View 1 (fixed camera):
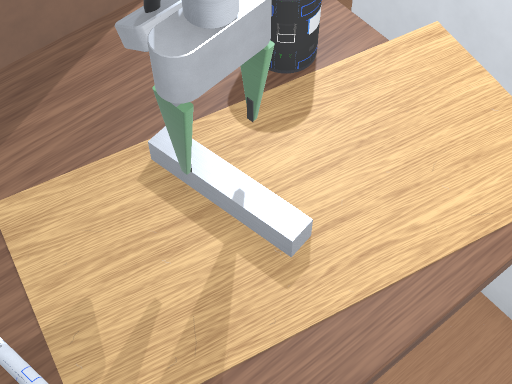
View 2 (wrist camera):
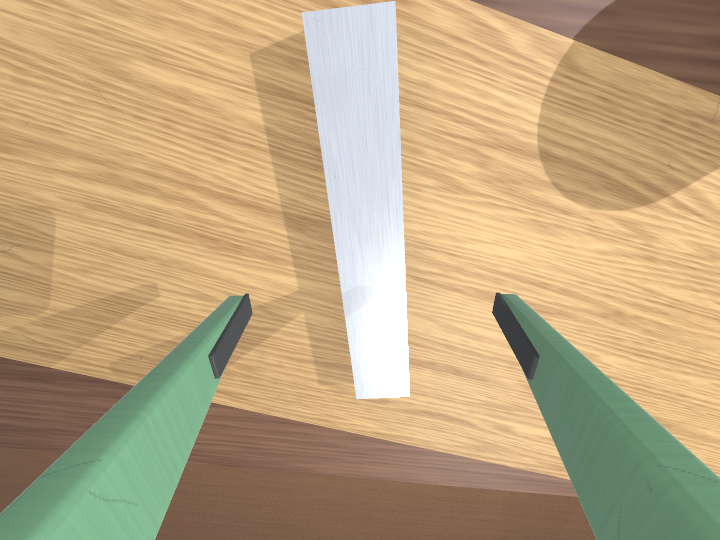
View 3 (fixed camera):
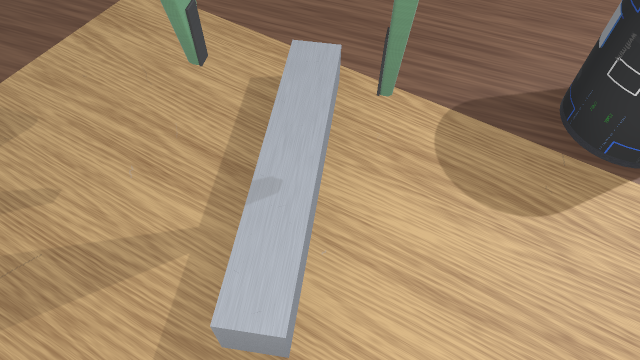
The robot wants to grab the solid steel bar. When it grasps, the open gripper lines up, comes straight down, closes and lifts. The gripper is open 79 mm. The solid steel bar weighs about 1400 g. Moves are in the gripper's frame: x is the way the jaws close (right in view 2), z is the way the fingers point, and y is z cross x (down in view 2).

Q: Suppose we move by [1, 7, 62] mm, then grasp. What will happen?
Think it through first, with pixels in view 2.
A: Open fingertips: [294, 245] and [453, 243]
Their height above the table: 16 mm
Way in: clear.
The fingers overlap it by 14 mm from their tips.
Width at the pads: 31 mm
Once gripped, the pads press on it head-on.
Weight: about 1400 g
Center of mass: [370, 243], 1 mm horizontally from the middle of where it's gripped
The pads can hold that.
Answer: It's held firmly, and lifts cleanly.

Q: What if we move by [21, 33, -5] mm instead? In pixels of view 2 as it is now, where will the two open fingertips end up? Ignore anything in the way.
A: [321, 386] and [543, 387]

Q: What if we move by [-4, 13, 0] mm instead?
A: [246, 333] and [476, 333]

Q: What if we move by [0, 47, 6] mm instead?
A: [275, 391] and [469, 391]

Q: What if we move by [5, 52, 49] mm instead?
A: [305, 333] and [456, 332]

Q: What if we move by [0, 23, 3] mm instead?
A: [264, 350] and [480, 350]

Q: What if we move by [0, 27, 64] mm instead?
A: [296, 279] and [446, 278]

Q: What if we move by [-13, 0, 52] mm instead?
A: [256, 241] and [427, 239]
